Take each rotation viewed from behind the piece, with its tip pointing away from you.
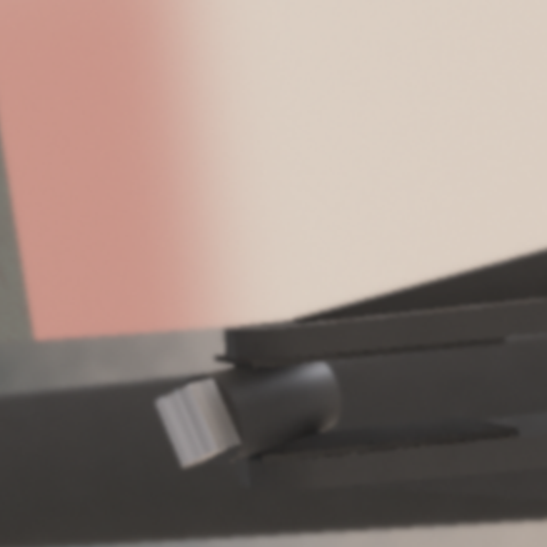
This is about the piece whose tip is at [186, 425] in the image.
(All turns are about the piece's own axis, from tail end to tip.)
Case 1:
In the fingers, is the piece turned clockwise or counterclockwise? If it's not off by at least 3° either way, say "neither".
Clockwise
